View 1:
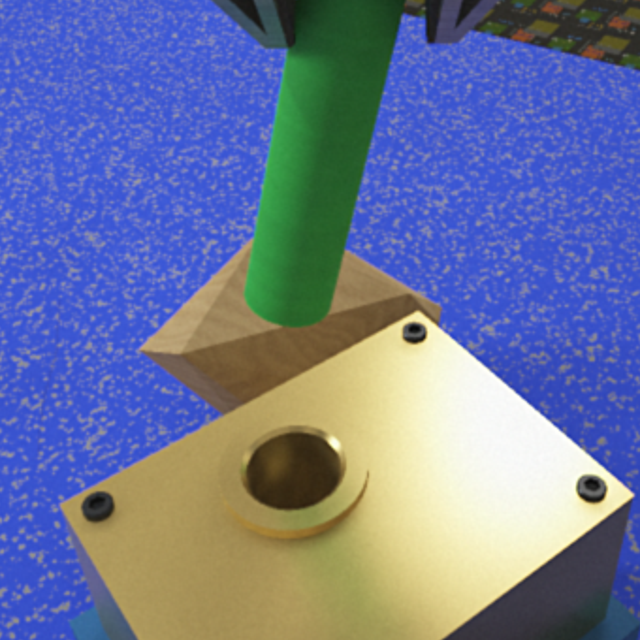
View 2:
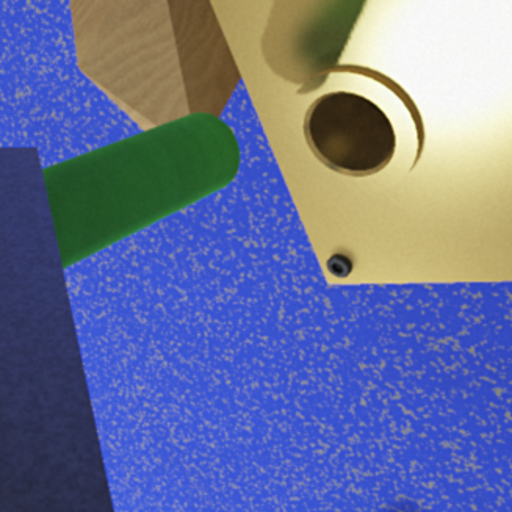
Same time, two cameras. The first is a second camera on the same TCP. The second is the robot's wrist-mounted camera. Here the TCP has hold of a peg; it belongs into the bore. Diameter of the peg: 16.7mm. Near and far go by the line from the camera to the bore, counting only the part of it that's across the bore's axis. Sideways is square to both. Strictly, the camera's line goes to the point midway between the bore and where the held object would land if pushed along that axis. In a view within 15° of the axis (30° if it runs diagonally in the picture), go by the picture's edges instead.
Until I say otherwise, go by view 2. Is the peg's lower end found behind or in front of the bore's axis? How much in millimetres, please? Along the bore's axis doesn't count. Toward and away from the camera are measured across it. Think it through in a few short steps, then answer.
View 2: tip at (204, 152), bore at (347, 134)
View 1: tip at (288, 297), bore at (293, 466)
Let g be the gap along the axis, d the offset away from view 2's camera, and s the offset downward in view 2
s ≈ -17.3 mm
In view 2 it looks 21.2 mm out along the axis: 0.59 g + 0.8 d + 0.06 s = 21.2
In view 1 it looks 2.5 mm across the axis (right is positive): -0.82 d - 0.58 s = 2.5
Solving: g = 25.2 mm, d = 9.2 mm
=> behind, 9.2 mm

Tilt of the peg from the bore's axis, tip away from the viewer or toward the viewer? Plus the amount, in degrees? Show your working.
Tip at (204, 152)
30 mm back along its center line: (114, 191)
If it were straight, that would be at (115, 225)
The difference has a component of 19.1 px toward the viewer
At about 3.48 px/mm, that's 19.1 / 3.48 = 5.5 mm
Its tail end leans asin(5.5 / 30) = 11° that way, so its tip points away from the viewer
=> away, 11°

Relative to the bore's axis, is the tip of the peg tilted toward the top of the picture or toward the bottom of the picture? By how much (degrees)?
down, 9°
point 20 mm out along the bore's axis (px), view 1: (285, 393)
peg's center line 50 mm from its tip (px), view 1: (338, 60)
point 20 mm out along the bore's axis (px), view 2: (303, 179)
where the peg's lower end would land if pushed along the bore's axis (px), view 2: (265, 101)
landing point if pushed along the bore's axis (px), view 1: (297, 389)
